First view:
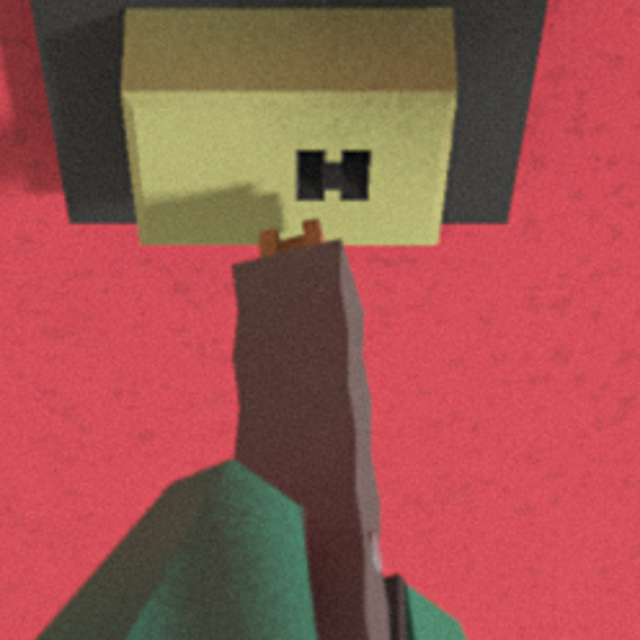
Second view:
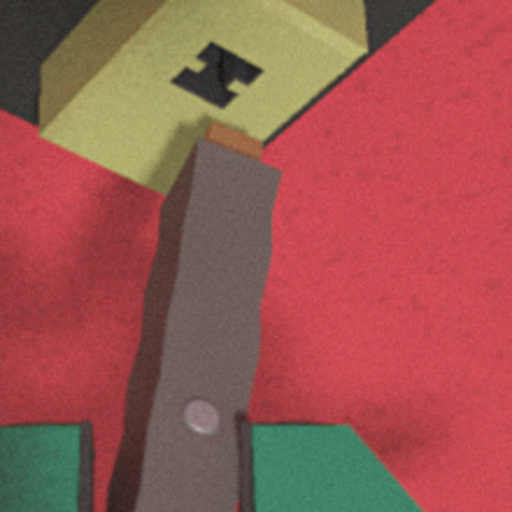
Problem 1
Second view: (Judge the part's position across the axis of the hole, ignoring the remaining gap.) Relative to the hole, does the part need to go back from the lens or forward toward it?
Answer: Forward toward the lens, 4.2 mm.
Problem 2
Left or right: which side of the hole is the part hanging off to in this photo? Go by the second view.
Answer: right
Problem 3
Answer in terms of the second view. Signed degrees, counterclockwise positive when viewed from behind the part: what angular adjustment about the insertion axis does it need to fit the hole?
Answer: -15
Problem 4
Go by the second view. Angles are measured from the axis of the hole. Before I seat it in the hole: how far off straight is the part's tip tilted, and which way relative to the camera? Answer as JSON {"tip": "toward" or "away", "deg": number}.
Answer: {"tip": "away", "deg": 8}
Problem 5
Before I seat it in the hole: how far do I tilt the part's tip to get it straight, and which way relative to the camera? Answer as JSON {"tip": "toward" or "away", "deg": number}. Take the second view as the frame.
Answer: {"tip": "toward", "deg": 8}
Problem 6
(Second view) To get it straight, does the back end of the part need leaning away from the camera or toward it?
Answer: Away from the camera
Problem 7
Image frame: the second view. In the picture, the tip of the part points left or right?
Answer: right
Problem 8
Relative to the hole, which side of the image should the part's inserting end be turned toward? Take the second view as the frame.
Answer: Left
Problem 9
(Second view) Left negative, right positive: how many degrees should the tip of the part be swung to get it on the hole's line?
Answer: -7°
